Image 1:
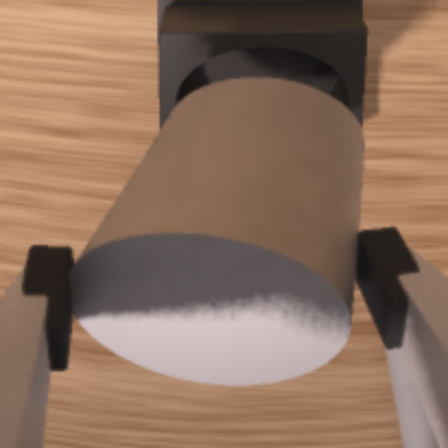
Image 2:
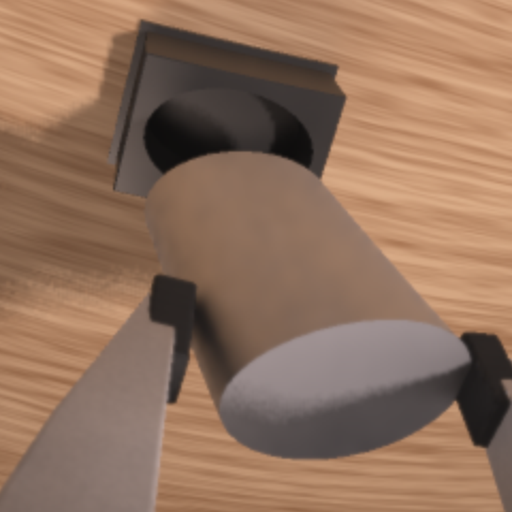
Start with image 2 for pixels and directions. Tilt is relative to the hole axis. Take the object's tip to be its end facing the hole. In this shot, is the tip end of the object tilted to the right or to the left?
It's tilted to the left.

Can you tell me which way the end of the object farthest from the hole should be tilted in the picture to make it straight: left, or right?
Left

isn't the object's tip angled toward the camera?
yes

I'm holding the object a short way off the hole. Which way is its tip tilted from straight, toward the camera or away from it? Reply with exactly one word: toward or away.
toward

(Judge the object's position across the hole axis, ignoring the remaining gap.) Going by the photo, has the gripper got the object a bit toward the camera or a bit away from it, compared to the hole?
A bit away from the camera, 3 mm.

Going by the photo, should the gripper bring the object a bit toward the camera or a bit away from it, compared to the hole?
A bit toward the camera, 3 mm.

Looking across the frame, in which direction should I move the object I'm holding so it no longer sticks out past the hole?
To the right.

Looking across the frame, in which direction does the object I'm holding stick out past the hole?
To the left.
